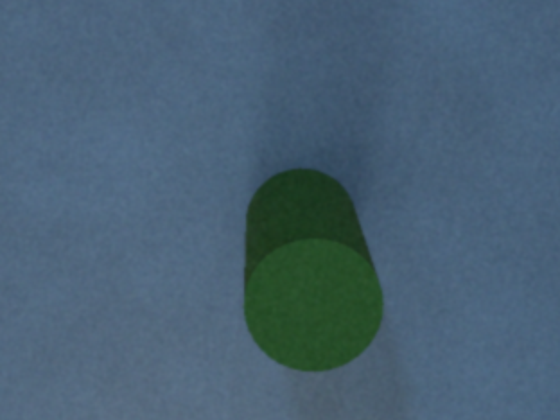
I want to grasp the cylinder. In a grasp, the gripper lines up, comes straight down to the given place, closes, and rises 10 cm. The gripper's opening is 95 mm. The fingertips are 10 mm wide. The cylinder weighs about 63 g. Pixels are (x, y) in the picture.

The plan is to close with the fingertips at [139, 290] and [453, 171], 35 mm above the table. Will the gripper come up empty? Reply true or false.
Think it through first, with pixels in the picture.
Way in: clear.
The fingers overlap it by 39 mm from their tips.
Width at the pads: 34 mm
Once gripped, the pads press on it head-on.
Weight: about 63 g
Center of mass: [306, 259], 8 mm horizontally from the middle of where it's gripped
The pads can hold that.
Answer: false
